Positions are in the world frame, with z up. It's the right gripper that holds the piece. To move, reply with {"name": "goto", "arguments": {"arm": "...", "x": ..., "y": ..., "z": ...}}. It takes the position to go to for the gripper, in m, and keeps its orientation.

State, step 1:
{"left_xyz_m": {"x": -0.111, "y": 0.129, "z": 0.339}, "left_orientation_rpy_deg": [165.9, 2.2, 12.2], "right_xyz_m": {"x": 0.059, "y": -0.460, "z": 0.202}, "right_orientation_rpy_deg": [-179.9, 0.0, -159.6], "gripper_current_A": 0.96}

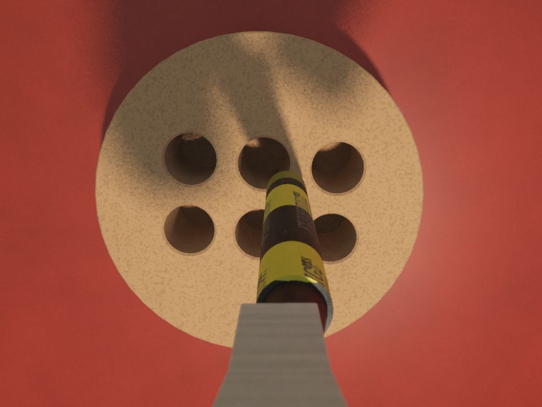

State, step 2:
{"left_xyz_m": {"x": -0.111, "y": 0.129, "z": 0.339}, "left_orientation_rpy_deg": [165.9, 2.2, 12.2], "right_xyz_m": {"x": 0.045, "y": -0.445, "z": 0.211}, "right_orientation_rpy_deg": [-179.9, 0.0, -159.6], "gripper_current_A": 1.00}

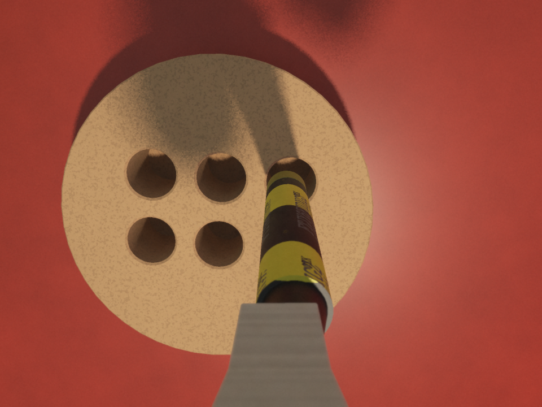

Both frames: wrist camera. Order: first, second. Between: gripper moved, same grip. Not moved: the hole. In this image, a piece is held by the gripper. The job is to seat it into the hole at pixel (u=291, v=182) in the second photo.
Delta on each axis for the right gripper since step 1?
{"x": -0.014, "y": 0.015, "z": 0.009}
